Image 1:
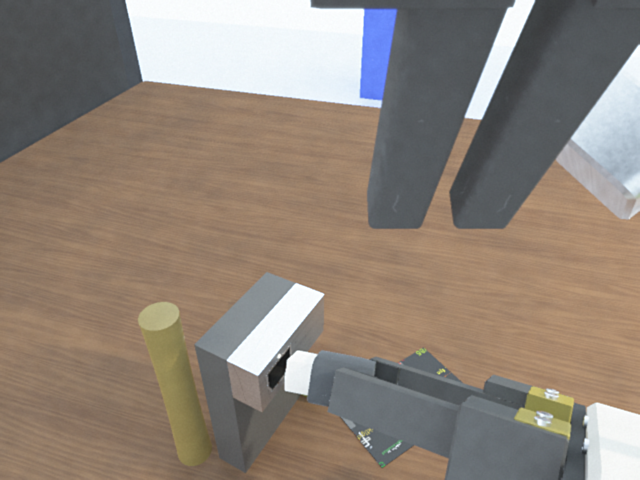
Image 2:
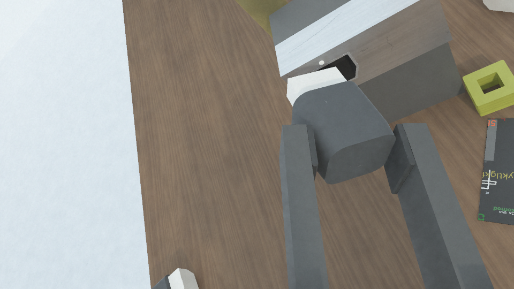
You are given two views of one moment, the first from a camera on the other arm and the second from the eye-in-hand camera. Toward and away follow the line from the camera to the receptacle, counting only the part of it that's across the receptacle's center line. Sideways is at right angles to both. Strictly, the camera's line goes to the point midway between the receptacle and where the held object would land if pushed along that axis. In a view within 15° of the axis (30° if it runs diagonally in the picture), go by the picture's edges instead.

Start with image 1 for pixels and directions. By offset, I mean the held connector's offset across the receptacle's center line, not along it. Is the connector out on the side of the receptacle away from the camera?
No
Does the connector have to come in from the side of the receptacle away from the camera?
No
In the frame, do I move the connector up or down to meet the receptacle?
down
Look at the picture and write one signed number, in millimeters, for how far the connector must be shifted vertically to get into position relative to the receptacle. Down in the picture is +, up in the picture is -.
+2 mm
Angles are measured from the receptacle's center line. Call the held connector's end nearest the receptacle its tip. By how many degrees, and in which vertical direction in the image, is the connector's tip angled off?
13° down
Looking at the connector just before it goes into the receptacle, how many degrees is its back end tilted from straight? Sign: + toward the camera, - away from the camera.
-9°
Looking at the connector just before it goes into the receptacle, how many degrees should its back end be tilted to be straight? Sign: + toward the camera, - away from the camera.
+9°
